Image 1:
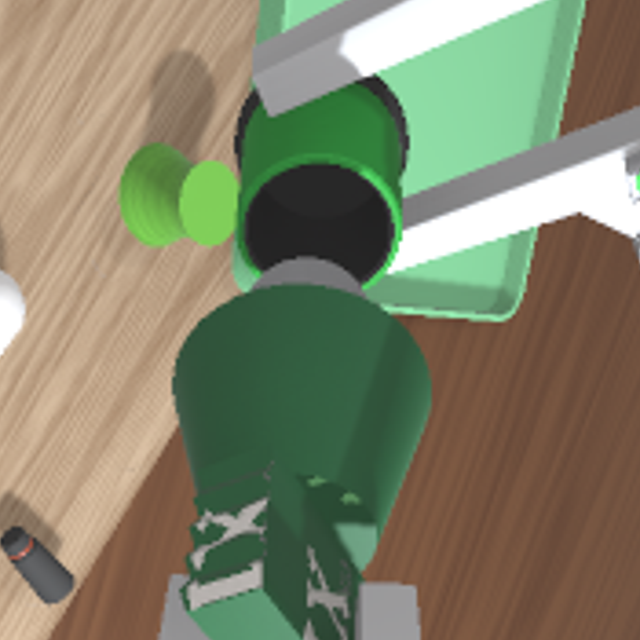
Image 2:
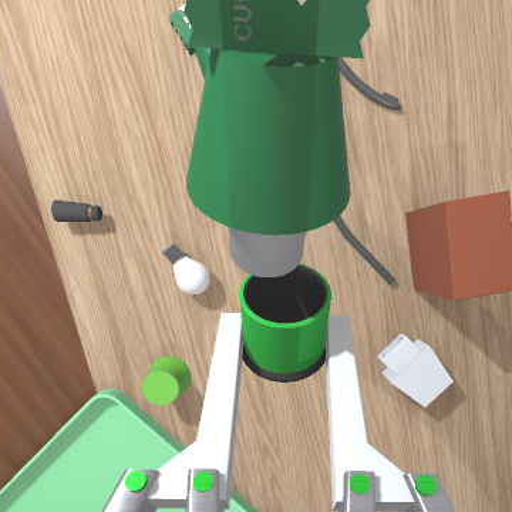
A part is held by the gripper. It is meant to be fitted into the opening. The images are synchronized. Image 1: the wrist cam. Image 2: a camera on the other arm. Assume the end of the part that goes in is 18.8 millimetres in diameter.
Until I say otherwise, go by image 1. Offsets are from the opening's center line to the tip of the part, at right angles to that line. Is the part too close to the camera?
No.

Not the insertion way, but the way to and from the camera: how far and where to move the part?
6.1 mm closer to the camera

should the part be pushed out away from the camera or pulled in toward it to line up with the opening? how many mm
pulled in toward the camera, 6.1 mm

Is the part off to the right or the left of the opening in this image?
The left

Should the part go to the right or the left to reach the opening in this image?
The right

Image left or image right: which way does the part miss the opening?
Image left

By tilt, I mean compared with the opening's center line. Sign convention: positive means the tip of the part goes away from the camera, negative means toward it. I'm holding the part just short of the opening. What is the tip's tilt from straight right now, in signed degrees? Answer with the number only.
3

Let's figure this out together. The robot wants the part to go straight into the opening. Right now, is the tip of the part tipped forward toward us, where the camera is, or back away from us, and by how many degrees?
Back away from us, 3 degrees.

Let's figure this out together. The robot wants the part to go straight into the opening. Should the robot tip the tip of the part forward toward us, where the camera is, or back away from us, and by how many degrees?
Forward toward us, 3 degrees.
